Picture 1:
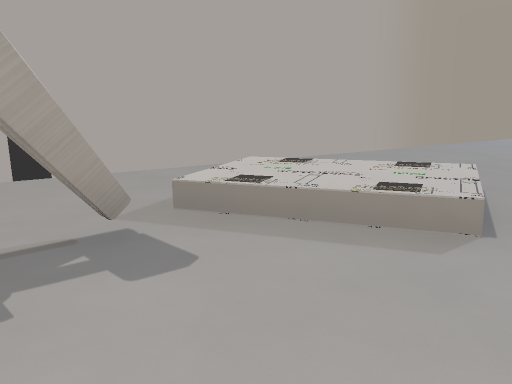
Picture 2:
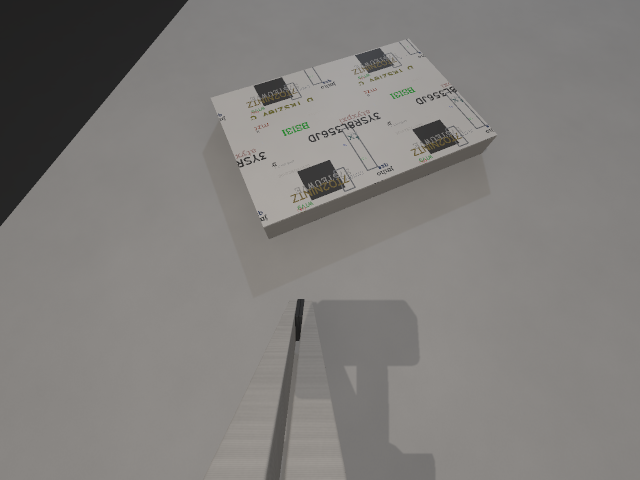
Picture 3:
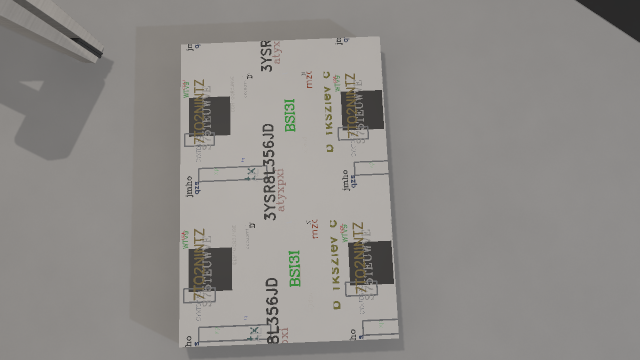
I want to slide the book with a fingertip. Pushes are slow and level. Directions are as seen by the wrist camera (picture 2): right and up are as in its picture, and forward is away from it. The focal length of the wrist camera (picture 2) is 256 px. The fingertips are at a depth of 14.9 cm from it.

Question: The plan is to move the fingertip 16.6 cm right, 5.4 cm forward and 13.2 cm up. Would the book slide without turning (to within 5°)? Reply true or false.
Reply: true

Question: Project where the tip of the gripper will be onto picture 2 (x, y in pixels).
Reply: [515, 125]

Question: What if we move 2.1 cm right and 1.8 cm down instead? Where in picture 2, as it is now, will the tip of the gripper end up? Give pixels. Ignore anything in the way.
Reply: [337, 341]

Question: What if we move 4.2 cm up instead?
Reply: [301, 238]

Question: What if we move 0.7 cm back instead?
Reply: [300, 314]

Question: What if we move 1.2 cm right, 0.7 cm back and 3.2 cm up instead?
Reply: [321, 256]
